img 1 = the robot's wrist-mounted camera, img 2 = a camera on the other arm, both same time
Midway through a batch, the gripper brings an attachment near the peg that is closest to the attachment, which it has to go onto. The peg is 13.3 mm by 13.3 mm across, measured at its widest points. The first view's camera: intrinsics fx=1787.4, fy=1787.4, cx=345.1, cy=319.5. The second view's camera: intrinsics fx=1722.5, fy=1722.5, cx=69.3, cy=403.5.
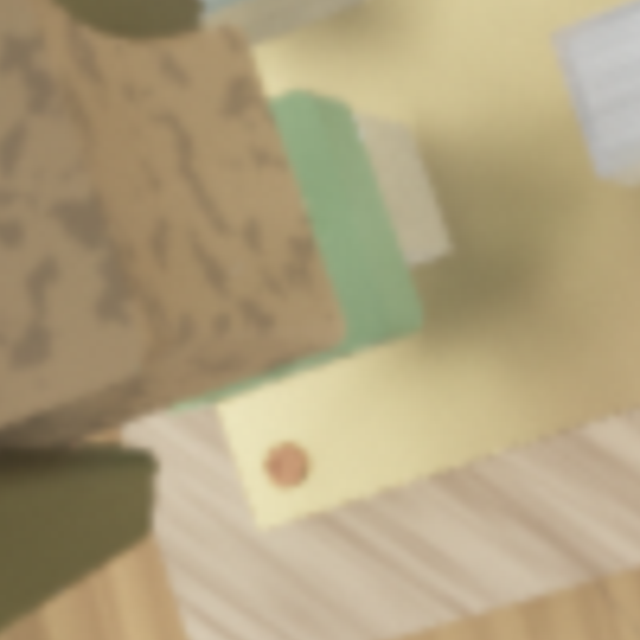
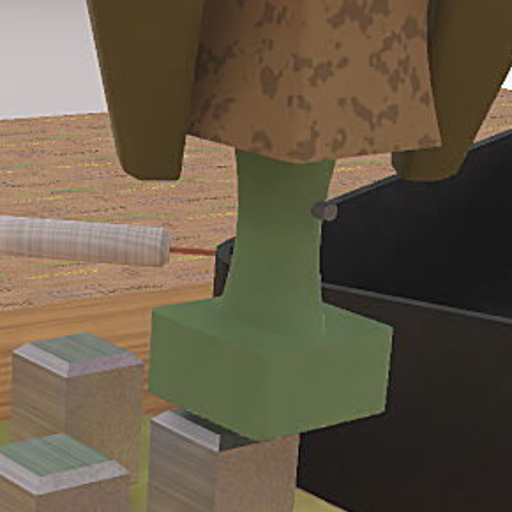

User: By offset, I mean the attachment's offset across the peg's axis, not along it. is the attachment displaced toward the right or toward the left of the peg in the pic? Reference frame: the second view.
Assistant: toward the right

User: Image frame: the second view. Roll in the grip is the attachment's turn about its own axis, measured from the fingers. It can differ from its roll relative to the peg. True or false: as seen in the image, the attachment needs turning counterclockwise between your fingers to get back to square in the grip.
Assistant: False
